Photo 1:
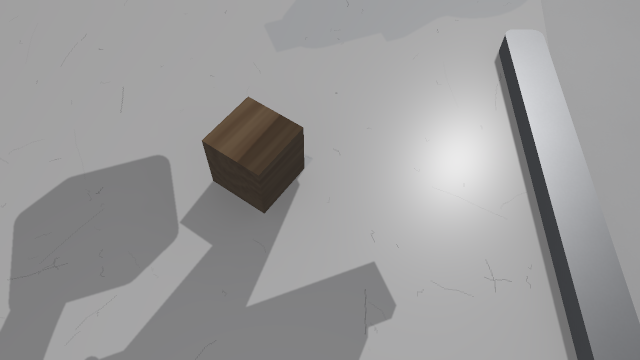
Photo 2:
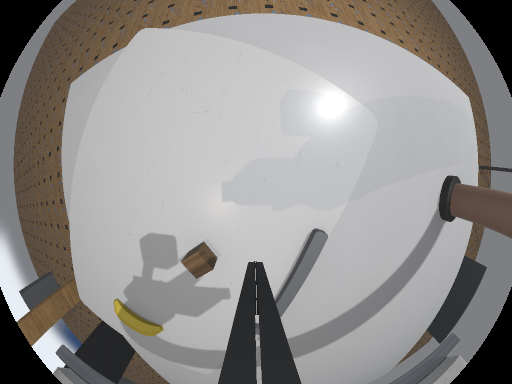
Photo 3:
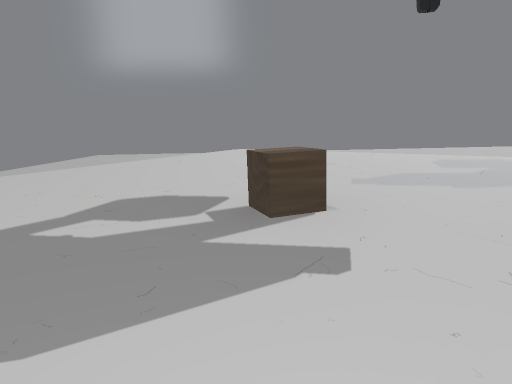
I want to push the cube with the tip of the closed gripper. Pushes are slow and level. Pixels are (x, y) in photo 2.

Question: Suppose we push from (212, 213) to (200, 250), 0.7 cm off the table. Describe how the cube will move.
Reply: It slides, and turns counterclockwise by about 10° (seen from above).
